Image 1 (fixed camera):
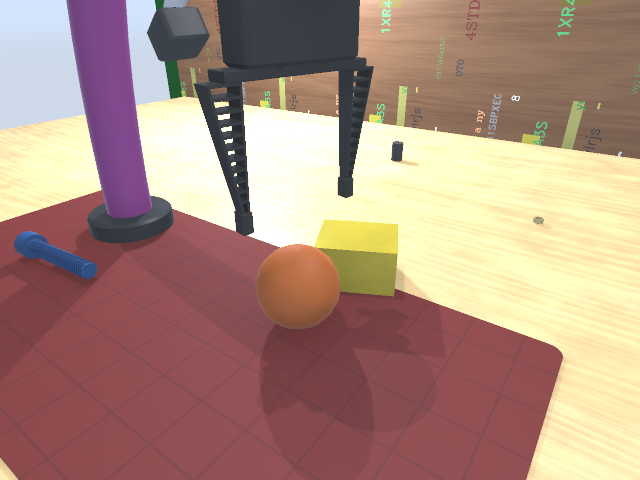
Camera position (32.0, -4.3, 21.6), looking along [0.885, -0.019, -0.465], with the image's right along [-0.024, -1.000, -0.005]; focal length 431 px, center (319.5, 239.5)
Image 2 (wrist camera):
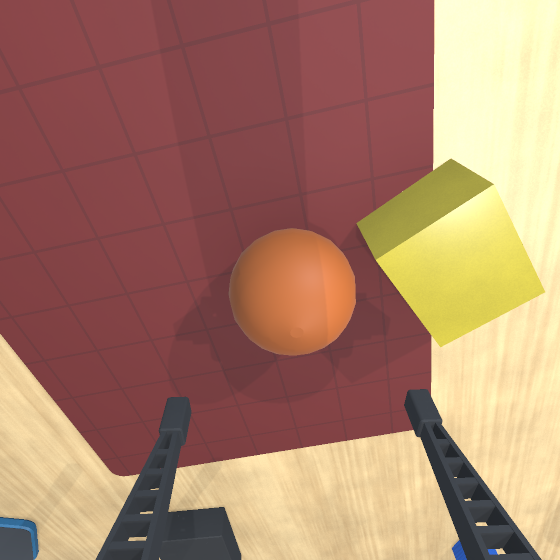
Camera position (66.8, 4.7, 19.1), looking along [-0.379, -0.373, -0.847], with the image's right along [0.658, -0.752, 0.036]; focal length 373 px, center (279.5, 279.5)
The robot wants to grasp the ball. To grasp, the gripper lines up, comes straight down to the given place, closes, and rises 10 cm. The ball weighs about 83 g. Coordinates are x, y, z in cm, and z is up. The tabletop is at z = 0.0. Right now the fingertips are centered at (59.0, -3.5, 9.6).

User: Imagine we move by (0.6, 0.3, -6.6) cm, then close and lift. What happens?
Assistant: It's held firmly, and lifts cleanly.

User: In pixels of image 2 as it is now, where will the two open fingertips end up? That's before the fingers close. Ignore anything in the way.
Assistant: (213, 291) and (369, 287)
